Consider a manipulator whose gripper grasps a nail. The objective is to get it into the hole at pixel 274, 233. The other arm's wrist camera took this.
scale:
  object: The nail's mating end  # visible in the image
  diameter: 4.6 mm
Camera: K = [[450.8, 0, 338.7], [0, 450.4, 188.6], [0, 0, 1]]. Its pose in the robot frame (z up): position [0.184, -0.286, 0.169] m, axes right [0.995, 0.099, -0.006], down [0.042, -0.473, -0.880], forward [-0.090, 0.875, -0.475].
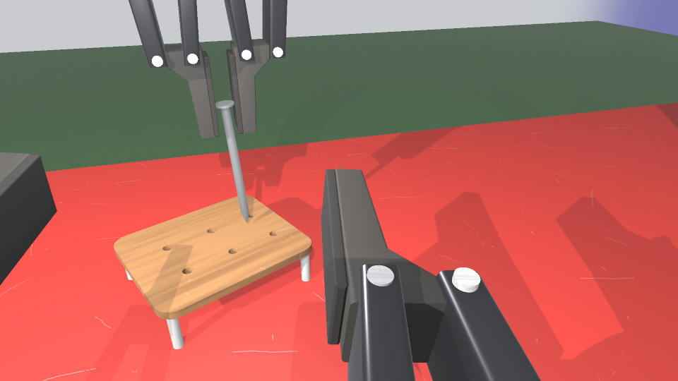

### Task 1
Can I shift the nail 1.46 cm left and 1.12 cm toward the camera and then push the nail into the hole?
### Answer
No. That move goes the wrong way. Swing the nail's upper end 3° right, pivoting on its tip. Shift the nail 1.46 cm right and 1.12 cm toward the camera. Then push it straight in.
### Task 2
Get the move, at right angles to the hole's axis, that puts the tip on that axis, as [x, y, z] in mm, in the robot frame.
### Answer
[17.3, -6.2, 0.0]
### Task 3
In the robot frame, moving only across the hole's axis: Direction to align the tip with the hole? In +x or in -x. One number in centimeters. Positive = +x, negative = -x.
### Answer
1.73
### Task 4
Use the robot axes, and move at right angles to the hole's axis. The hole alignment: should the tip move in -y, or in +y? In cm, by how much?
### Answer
-y, 0.62 cm
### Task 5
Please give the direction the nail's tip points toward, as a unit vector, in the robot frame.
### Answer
[0.05, 0.02, -1.00]
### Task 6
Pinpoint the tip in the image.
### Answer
(246, 222)
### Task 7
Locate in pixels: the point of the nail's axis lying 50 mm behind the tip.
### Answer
(231, 142)
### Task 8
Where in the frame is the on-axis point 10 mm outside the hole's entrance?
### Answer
(272, 218)
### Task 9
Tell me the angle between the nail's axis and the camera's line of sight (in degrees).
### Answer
58°
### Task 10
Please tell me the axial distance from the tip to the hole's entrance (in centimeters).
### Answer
0.26 cm
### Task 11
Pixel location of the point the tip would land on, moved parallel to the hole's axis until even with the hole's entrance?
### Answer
(247, 226)
